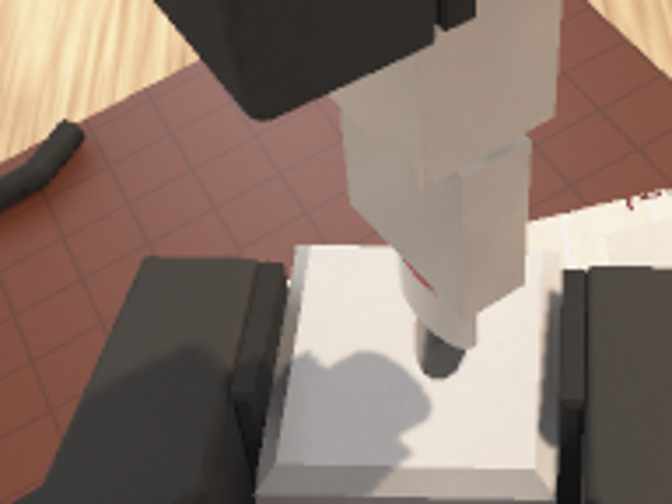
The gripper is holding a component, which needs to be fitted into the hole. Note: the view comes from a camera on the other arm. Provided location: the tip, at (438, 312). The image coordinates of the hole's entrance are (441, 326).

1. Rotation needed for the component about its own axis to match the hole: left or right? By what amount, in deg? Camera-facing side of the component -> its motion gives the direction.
Left, 41 degrees
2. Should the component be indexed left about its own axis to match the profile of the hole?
Yes
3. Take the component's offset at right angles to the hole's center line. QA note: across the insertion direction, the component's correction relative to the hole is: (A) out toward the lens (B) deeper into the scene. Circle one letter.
B
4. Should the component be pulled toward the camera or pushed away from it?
pushed
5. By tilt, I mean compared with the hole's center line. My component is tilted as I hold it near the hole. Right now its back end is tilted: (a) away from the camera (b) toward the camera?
b
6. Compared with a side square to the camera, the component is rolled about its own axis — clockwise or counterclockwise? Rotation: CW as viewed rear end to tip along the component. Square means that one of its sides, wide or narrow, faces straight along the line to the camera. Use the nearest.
Counterclockwise
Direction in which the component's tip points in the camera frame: [-0.06, 0.54, 0.84]
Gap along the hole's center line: 6 mm
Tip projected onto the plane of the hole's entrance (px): (442, 360)
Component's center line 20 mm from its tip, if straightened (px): (417, 90)
